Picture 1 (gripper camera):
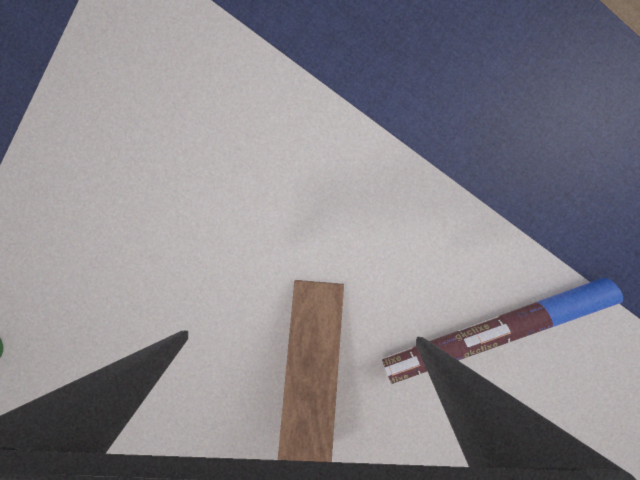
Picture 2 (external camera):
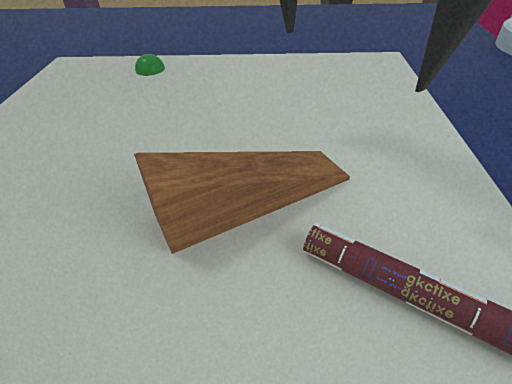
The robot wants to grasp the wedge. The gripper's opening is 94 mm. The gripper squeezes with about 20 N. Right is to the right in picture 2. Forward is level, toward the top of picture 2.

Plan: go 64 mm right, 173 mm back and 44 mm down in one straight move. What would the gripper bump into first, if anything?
Nothing
